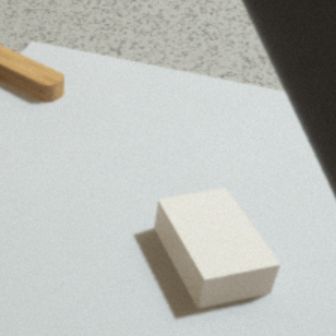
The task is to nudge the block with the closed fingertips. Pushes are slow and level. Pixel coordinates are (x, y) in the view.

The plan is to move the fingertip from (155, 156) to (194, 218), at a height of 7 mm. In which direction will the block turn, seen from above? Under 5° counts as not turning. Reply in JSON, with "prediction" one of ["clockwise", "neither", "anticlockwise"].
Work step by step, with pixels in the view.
In the view, it goes mostly down.
The center of mass is at (212, 244).
The push's line passes through the center of mass.
Pushing down, through the center of mass, slides it with almost no turn.
Answer: {"prediction": "neither"}
